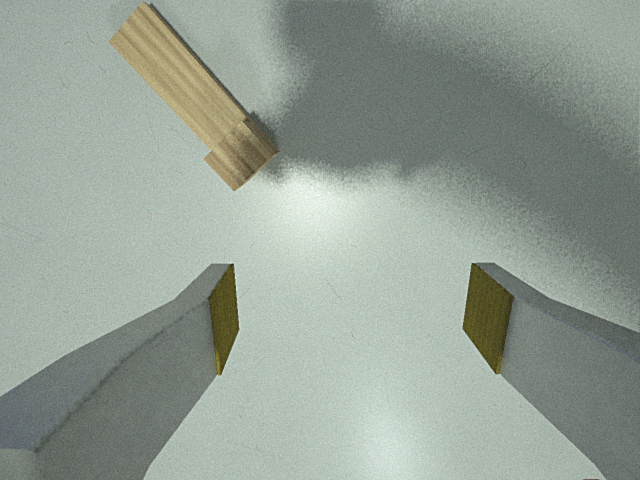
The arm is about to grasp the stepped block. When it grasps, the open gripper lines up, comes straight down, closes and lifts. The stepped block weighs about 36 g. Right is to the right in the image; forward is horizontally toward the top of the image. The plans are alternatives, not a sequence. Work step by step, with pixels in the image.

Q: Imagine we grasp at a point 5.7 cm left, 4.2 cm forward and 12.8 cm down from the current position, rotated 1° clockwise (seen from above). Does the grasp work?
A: Open fingertips: [186, 141] and [299, 143]
Their height above the table: 1.4 cm
Way in: clear.
The fingers overlap it by 2.4 cm from their tips.
Width at the pads: 3.8 cm
Once gripped, the pads press on it head-on.
Weight: about 36 g
Center of mass: [213, 118], 2.5 cm horizontally from the middle of where it's gripped
The pads can hold that.
Answer: Yes

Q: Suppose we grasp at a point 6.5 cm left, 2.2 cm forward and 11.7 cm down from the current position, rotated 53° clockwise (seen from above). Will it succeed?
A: Open fingertips: [188, 127] and [264, 220]
Their height above the table: 2.5 cm
Way in: clear.
The fingers overlap it by 1.3 cm from their tips.
Width at the pads: 2.4 cm
Once gripped, the pads press on it head-on.
Weight: about 36 g
Center of mass: [213, 118], 3.0 cm horizontally from the middle of where it's gripped
The pads can hold that.
Answer: Yes

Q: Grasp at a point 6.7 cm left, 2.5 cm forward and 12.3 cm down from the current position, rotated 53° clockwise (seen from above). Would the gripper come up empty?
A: Open fingertips: [188, 122] and [263, 214]
Their height above the table: 1.9 cm
Way in: clear.
The fingers overlap it by 1.8 cm from their tips.
Width at the pads: 2.4 cm
Once gripped, the pads press on it head-on.
Weight: about 36 g
Center of mass: [213, 118], 3.0 cm horizontally from the middle of where it's gripped
The pads can hold that.
Answer: No.

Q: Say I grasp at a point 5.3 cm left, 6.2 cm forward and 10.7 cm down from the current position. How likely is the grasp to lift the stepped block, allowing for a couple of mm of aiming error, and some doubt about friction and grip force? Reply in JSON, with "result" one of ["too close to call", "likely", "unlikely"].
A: Open fingertips: [175, 104] and [303, 103]
Their height above the table: 3.5 cm
Way in: clear.
The fingers overlap it by 0.3 cm from their tips.
They meet a corner or a slope.
That's too steep for friction to hold.
Answer: {"result": "unlikely"}
